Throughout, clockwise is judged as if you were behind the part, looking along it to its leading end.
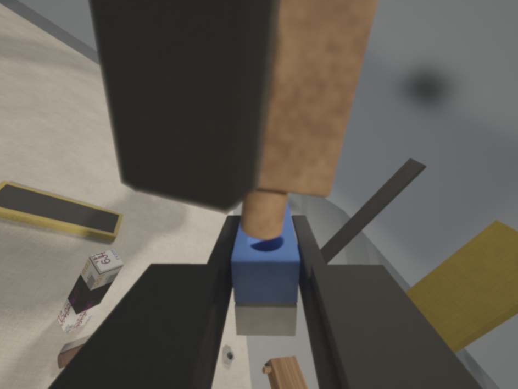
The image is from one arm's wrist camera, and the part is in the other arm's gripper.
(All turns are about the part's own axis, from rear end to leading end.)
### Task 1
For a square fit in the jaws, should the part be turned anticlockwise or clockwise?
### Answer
clockwise

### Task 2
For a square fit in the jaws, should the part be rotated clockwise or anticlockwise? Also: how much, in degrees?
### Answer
12° clockwise
